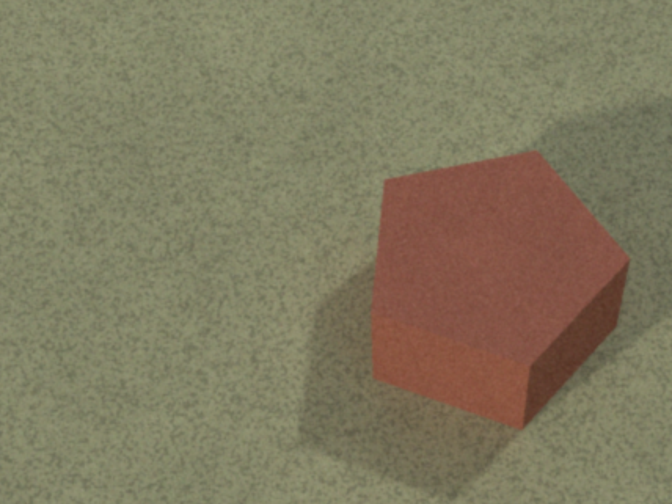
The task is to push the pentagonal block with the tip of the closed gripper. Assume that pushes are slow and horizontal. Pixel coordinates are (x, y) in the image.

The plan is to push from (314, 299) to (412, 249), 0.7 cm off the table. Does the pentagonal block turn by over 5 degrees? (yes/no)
yes
